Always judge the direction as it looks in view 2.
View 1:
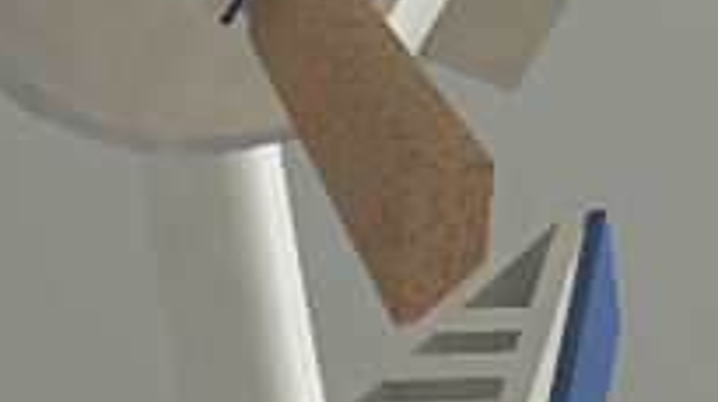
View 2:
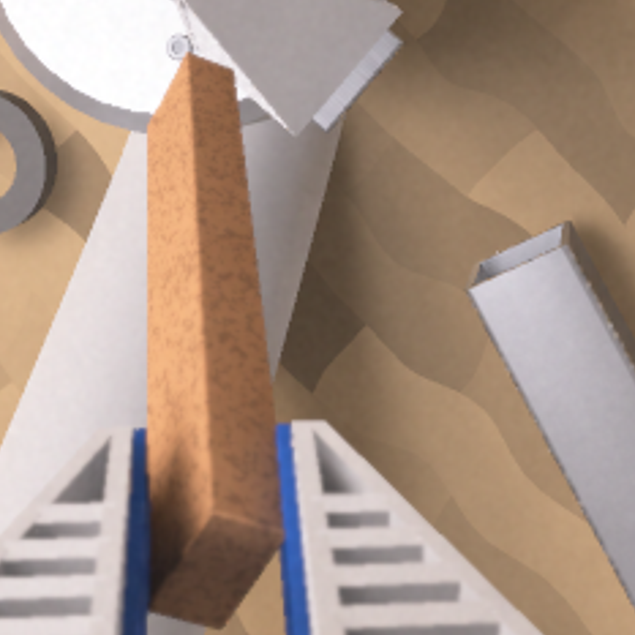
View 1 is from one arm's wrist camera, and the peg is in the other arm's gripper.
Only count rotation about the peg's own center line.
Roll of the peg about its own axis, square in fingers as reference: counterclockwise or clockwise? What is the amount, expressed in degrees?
26° clockwise
